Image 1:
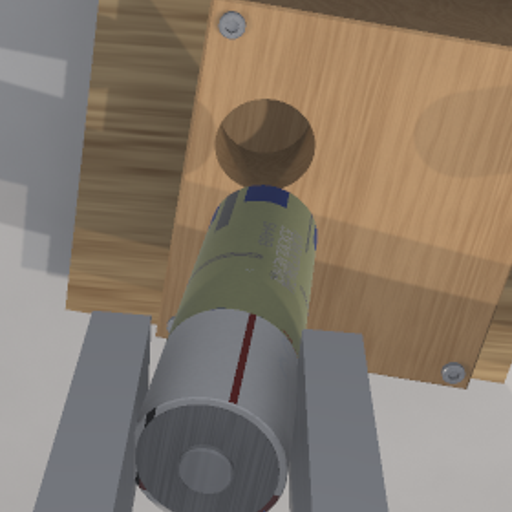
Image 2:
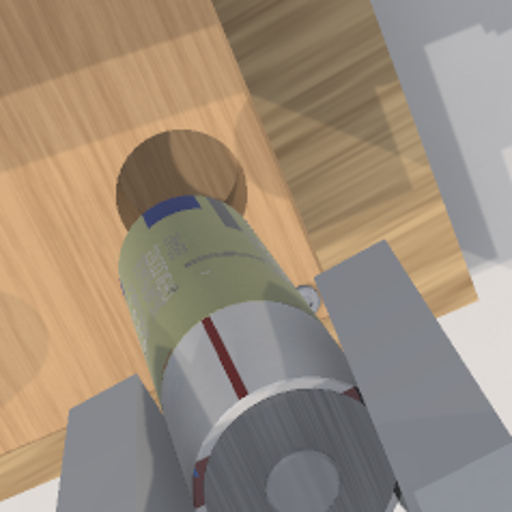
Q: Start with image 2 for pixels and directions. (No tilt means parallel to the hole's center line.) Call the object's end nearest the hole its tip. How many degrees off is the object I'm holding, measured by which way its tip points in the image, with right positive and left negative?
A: -7°
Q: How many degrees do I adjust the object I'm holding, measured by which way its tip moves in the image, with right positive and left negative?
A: 7°
